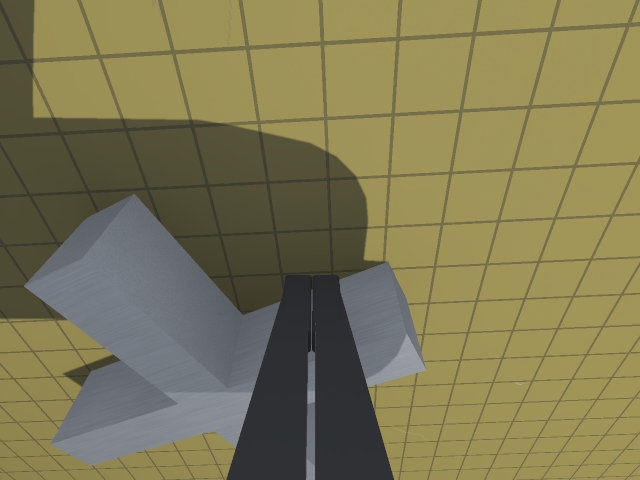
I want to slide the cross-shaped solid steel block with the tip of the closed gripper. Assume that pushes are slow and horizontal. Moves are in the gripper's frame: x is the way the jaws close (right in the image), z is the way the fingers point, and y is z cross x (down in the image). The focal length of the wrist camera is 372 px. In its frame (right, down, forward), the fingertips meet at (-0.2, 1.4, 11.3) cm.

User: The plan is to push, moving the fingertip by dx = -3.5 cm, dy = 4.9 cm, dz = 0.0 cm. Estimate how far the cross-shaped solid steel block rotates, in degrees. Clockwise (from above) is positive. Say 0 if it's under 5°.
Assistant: 0
